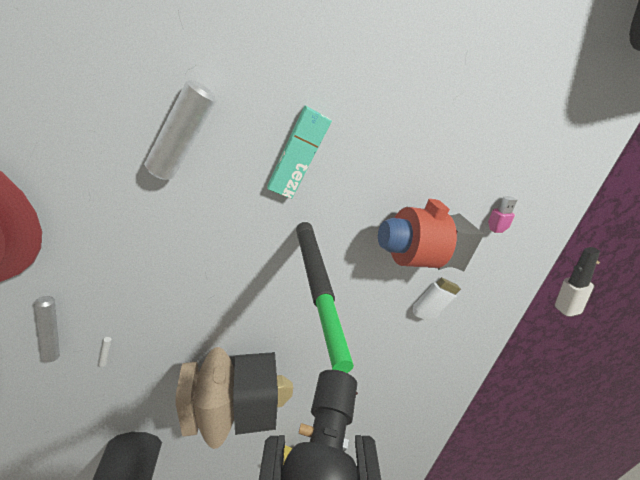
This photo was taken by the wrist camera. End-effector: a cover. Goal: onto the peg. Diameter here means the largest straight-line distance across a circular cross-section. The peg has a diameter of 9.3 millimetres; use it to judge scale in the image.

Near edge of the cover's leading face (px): (334, 369)
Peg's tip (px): (343, 367)
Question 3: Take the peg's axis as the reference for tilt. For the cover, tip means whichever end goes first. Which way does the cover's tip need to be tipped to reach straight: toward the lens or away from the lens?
Away from the lens, by 4.2°.
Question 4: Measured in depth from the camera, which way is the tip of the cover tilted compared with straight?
Toward the camera
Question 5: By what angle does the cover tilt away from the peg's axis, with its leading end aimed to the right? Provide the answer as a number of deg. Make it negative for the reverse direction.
24.1
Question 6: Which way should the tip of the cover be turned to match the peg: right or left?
Left
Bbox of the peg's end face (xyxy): [332, 360, 353, 374]
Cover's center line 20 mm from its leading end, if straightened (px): (350, 429)
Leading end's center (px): (338, 379)
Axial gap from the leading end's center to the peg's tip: 5 mm
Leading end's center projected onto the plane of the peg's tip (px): (335, 368)
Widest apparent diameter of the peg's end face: 22 px
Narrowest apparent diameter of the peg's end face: 13 px
